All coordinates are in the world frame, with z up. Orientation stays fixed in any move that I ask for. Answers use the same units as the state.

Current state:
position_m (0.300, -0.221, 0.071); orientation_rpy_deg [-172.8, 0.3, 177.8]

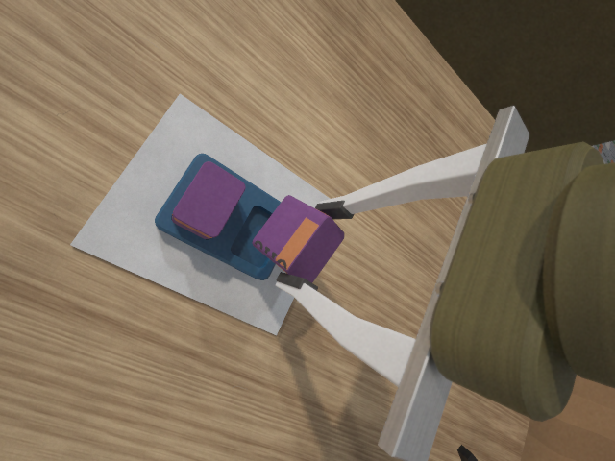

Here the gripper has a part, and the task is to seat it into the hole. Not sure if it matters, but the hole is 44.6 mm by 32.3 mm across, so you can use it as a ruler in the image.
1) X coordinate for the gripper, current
0.300 m
